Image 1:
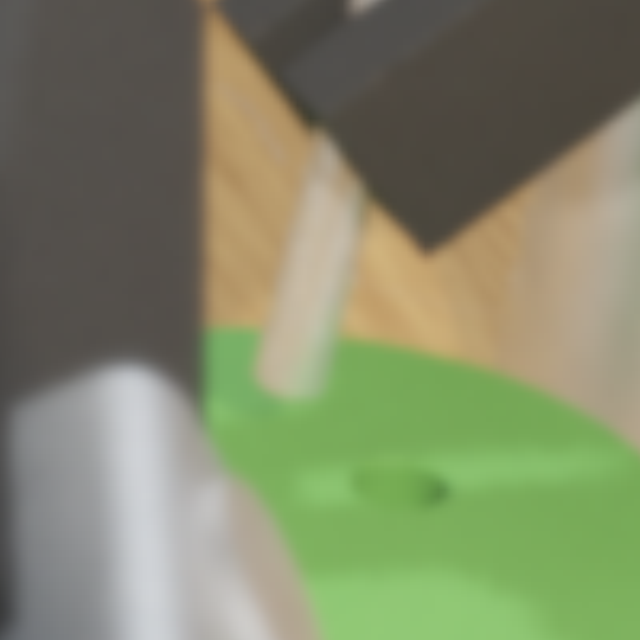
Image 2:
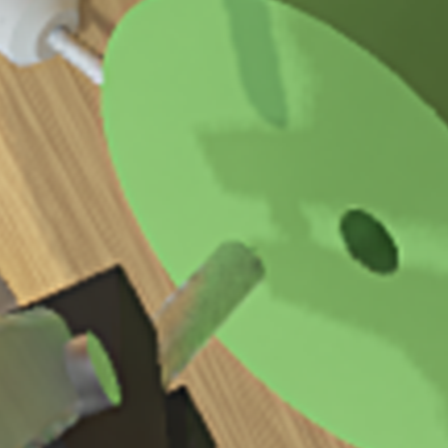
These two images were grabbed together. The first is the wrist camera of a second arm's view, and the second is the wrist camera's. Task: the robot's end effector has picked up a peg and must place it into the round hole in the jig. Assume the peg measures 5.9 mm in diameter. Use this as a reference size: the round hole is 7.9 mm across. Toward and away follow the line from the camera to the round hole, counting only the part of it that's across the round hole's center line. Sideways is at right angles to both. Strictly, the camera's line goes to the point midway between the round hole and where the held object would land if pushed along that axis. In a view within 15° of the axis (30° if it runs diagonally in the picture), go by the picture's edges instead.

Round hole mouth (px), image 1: (399, 483)
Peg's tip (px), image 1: (286, 388)
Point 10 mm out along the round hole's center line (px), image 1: (410, 373)
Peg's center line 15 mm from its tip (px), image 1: (332, 215)
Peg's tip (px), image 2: (244, 259)
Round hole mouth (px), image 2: (367, 241)
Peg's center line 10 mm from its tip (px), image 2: (190, 318)
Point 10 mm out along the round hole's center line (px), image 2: (305, 299)
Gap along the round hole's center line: 9 mm
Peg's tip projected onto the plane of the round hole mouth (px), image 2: (297, 213)
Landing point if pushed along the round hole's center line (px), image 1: (278, 483)
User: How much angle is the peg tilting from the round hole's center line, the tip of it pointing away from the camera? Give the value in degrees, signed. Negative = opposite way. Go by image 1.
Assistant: -5
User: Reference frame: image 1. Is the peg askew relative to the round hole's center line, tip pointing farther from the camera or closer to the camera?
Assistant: Closer
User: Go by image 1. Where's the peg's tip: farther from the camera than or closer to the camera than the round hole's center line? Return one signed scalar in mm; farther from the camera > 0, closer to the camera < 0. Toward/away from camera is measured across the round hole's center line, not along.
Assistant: -2
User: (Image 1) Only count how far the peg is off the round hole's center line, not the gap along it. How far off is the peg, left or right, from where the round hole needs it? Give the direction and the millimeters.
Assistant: 10 mm left
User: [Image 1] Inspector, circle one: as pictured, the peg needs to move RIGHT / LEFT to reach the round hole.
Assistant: Right
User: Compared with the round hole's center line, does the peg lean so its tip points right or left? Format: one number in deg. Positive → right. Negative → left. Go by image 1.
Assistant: -9
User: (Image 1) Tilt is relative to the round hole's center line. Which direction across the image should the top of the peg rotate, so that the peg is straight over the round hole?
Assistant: Left
